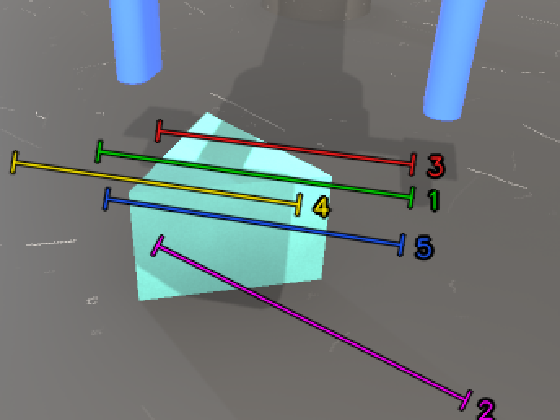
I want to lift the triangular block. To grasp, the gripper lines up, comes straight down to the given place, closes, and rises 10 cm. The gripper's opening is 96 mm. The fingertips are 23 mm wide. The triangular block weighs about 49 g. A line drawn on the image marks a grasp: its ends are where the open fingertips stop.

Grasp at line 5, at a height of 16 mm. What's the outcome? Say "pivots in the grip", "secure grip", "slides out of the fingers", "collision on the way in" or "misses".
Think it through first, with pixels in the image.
Open fingertips: (106, 198) and (401, 244)
Way in: clear.
The fingers overlap it by 21 mm from their tips.
Width at the pads: 49 mm
Once gripped, the pads press on it head-on.
Weight: about 49 g
Center of mass: (223, 209), 7 mm horizontally from the middle of where it's gripped
The pads can hold that.
Answer: secure grip
